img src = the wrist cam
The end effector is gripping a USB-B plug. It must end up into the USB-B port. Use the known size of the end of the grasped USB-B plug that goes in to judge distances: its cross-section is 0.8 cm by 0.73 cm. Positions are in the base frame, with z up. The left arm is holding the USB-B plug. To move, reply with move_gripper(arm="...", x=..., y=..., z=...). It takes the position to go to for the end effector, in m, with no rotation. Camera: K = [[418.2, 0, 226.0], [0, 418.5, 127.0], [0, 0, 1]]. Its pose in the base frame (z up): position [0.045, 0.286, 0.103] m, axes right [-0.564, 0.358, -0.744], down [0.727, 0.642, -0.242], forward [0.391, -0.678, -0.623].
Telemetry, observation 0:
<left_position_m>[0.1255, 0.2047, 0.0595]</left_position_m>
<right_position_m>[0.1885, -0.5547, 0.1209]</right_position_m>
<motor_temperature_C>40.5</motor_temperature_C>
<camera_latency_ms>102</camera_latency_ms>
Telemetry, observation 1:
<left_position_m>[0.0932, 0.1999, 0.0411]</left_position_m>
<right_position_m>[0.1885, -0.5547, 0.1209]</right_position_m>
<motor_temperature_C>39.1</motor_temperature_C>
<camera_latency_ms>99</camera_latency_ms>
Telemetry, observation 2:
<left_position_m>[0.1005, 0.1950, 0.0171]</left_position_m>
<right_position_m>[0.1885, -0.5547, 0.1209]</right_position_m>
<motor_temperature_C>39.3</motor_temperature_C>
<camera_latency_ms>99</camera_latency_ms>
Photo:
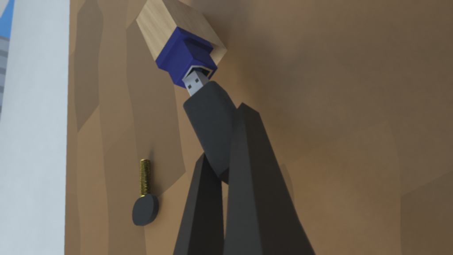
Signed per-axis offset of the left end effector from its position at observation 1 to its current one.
[0.0073, -0.0049, -0.0240]

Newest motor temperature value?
39.3 C
